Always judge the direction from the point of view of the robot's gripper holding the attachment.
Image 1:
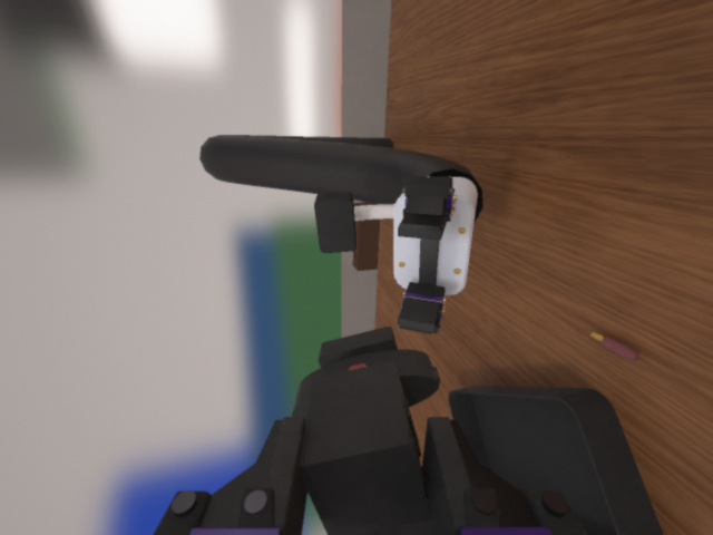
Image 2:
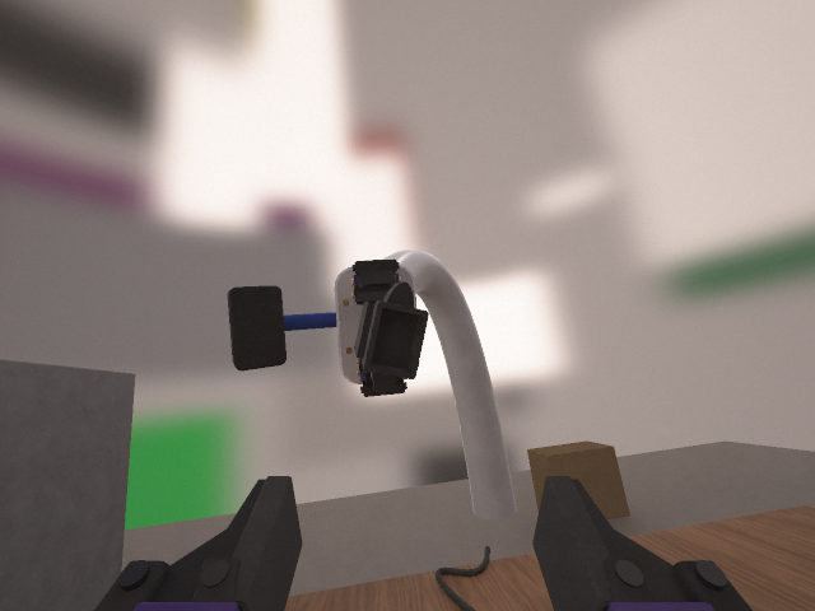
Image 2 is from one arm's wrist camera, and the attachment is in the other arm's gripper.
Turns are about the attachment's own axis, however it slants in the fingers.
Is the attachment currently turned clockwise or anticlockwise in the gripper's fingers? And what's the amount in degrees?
anticlockwise, 16°

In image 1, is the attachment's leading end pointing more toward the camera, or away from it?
away

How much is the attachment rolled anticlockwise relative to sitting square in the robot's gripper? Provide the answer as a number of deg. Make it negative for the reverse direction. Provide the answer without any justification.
16
